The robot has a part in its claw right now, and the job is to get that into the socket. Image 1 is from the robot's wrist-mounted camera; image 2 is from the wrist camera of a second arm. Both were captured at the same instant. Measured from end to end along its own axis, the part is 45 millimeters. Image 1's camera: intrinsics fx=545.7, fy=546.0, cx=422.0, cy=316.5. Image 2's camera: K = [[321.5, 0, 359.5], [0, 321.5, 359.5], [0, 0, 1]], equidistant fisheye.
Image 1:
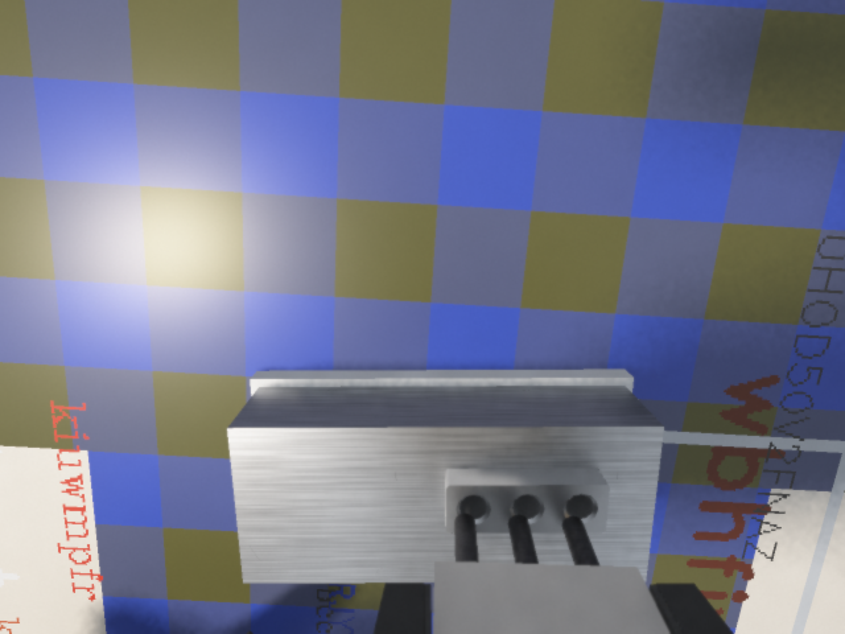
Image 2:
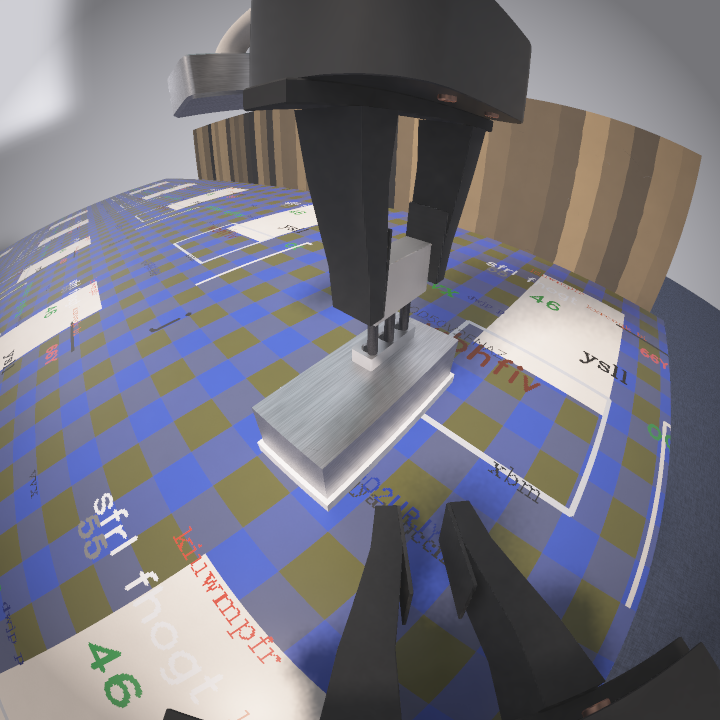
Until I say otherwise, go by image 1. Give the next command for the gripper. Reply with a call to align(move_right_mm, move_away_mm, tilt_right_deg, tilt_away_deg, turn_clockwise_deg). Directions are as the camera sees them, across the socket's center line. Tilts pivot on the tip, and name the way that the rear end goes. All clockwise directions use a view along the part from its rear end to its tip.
align(2.8, -2.5, 2, 1, 0)

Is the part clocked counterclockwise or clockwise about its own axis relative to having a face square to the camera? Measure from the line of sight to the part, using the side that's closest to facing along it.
clockwise
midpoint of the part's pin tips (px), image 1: (518, 523)
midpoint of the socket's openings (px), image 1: (527, 509)
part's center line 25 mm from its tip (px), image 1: (536, 610)
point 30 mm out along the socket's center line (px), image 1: (560, 613)
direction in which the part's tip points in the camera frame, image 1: [0.04, -0.25, 0.97]
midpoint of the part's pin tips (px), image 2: (388, 339)
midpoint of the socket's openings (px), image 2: (385, 336)
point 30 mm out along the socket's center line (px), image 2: (389, 280)
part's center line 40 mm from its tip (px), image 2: (392, 261)
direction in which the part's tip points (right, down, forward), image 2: [0.01, 0.74, 0.67]
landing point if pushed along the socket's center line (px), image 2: (388, 340)
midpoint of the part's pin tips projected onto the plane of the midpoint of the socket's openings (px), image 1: (517, 521)
